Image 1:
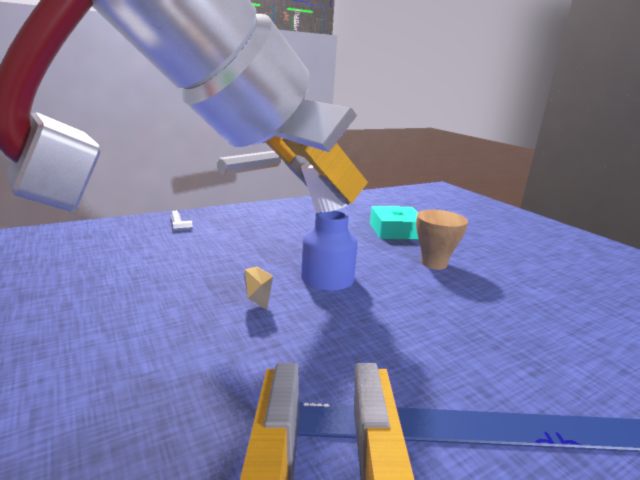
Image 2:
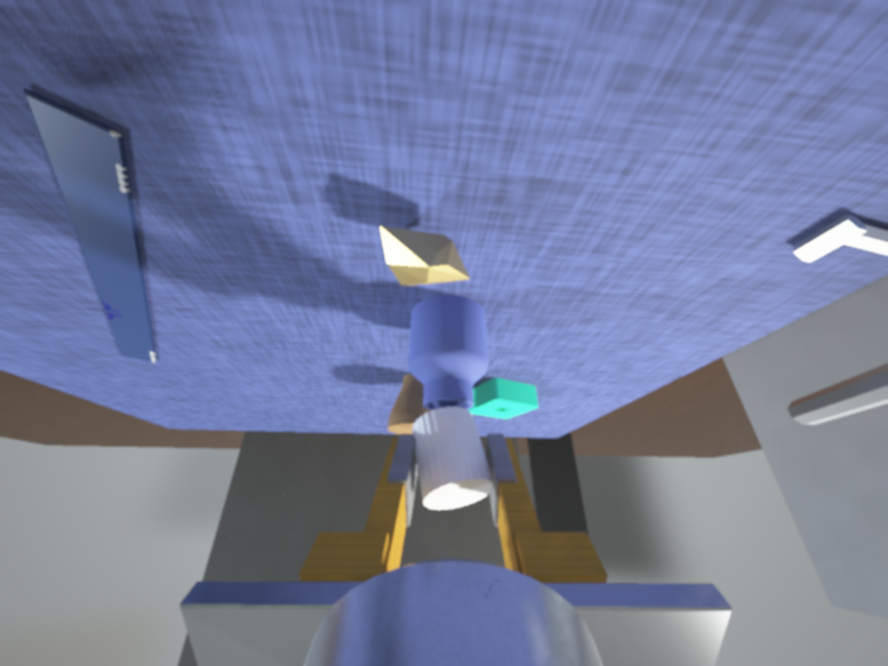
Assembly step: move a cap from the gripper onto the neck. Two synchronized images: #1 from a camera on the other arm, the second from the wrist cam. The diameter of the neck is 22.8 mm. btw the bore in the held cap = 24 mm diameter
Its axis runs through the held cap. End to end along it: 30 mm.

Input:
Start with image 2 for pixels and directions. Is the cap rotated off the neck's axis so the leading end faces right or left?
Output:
Left
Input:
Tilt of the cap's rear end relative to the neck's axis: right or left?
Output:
Right
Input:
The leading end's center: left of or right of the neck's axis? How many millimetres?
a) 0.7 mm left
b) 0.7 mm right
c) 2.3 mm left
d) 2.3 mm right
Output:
c
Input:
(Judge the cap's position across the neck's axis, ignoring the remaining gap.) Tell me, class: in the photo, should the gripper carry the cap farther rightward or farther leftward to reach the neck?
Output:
It should carry it farther rightward.
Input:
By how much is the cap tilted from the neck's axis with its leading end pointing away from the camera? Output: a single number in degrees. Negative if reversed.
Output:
16.6
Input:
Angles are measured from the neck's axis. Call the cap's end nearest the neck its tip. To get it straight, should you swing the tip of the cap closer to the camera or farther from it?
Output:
closer
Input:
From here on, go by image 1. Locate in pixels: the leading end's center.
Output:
[334, 203]
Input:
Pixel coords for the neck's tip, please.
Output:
[332, 214]
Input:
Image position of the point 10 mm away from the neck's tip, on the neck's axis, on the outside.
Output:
[333, 200]
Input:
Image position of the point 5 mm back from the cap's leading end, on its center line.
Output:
[332, 196]
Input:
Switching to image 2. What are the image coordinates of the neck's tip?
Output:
[448, 406]
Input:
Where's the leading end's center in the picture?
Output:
[443, 424]
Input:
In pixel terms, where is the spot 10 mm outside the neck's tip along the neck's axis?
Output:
[448, 428]
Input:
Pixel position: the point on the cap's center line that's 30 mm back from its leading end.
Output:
[459, 494]
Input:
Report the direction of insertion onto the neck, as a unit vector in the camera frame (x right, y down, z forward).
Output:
[0.00, -0.88, 0.47]
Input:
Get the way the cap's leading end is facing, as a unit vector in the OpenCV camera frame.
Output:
[-0.21, -0.70, 0.69]
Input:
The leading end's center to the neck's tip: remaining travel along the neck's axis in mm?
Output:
8.4 mm
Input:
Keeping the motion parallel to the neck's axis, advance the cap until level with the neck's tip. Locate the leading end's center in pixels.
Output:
[443, 405]
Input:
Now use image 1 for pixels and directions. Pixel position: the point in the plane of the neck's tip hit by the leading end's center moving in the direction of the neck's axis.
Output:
[333, 215]
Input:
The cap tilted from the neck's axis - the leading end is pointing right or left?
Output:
Right
